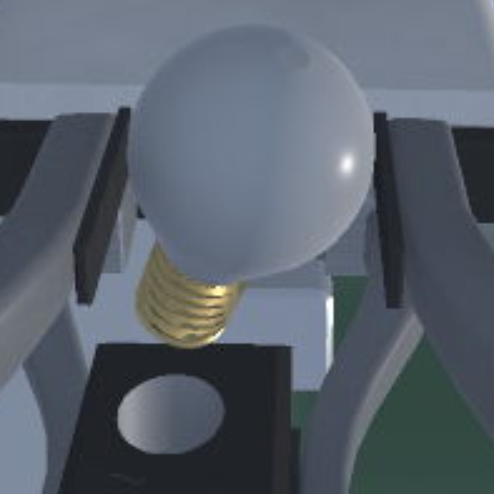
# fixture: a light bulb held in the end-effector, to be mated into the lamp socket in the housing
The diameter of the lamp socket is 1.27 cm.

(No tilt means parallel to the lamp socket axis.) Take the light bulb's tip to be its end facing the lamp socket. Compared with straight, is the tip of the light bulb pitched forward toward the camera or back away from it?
The tip is pitched back away from the camera.
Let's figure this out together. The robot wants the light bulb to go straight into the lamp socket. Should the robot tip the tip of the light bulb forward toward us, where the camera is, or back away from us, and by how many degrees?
Forward toward us, 14 degrees.
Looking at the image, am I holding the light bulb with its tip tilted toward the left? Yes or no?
Yes
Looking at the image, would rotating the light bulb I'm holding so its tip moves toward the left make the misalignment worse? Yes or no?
Yes
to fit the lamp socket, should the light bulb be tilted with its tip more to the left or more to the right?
right
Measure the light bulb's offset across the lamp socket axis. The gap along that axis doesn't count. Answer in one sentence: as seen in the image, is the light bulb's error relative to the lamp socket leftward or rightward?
Its error is rightward.
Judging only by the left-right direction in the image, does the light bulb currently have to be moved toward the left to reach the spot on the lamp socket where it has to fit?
Yes
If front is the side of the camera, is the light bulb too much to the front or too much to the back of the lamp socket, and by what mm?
Too much to the back, 4.7 mm.
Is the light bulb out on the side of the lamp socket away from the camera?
Yes
